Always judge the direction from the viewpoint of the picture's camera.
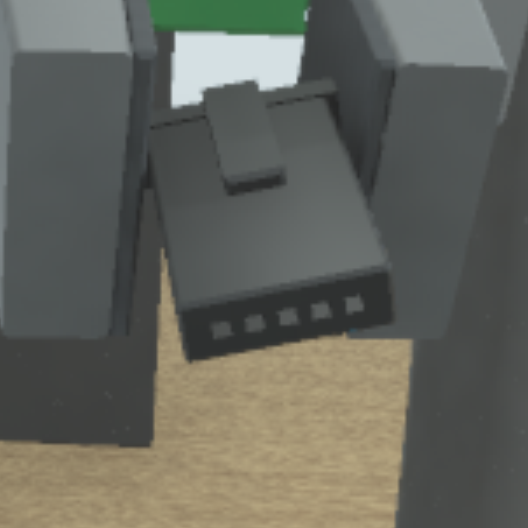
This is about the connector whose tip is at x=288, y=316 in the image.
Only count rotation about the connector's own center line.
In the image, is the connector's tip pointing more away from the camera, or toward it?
toward
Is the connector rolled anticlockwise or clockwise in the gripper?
anticlockwise
